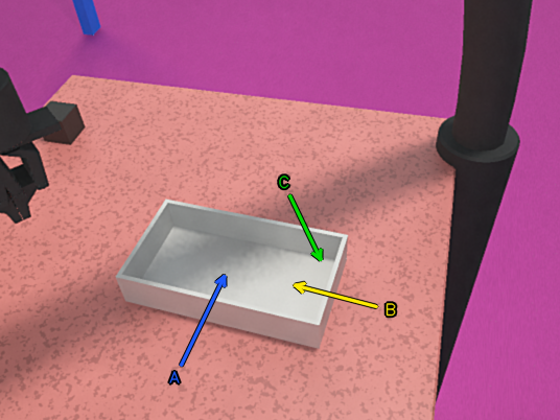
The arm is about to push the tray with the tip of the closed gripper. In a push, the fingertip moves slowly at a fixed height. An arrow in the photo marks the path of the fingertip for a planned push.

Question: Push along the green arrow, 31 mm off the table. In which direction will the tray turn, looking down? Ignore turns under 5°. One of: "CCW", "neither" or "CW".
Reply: CW
